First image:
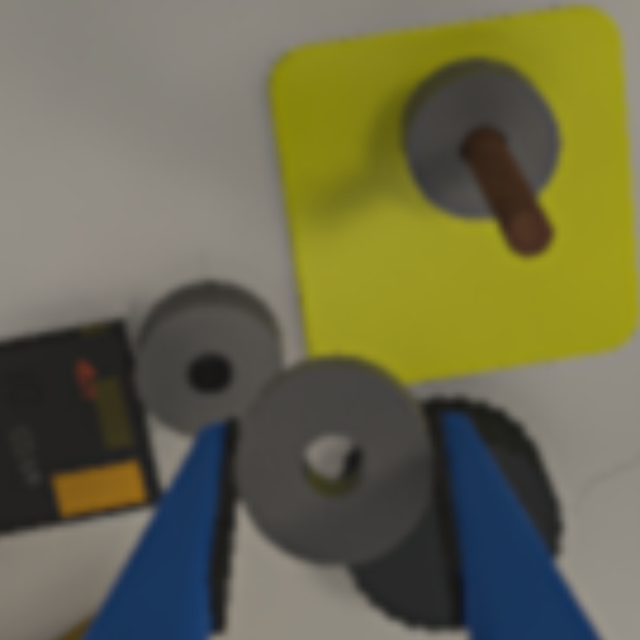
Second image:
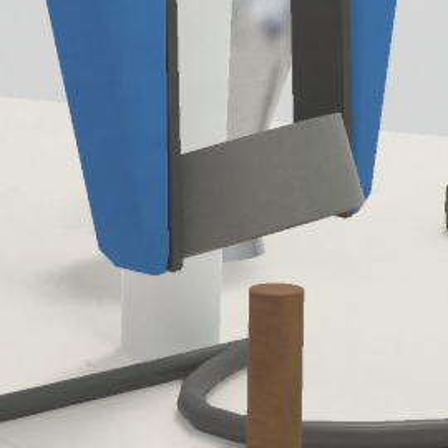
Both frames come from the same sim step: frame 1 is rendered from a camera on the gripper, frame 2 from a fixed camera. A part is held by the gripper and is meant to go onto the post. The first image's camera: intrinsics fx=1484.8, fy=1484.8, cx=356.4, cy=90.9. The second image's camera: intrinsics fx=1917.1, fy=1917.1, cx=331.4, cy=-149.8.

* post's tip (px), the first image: [529, 234]
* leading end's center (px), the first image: [335, 448]
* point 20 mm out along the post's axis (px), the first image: [565, 303]
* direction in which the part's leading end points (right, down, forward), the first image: [-0.01, 0.01, 1.00]
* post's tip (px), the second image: [276, 288]
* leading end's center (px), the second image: [252, 236]
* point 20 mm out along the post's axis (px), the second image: [280, 115]
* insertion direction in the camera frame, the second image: [-0.02, 1.00, -0.01]
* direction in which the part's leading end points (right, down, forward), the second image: [0.27, 0.95, -0.16]
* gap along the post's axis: 12.5 mm
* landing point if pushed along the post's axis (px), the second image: [250, 365]
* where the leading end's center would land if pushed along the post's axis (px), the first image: [327, 398]

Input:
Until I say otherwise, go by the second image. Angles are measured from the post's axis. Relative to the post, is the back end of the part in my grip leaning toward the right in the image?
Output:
No

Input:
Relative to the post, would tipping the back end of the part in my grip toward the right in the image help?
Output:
Yes

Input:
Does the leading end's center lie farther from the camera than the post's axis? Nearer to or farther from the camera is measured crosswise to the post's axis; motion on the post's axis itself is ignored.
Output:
no

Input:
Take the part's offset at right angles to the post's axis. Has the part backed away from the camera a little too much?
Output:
No

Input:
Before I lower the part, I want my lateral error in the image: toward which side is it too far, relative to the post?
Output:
The left.

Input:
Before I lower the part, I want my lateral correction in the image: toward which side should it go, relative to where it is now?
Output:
The right.

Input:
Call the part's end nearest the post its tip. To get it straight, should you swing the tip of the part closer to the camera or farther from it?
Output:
farther

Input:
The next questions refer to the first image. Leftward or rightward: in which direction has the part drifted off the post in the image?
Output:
Leftward

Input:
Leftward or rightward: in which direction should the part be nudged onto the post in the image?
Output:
Rightward
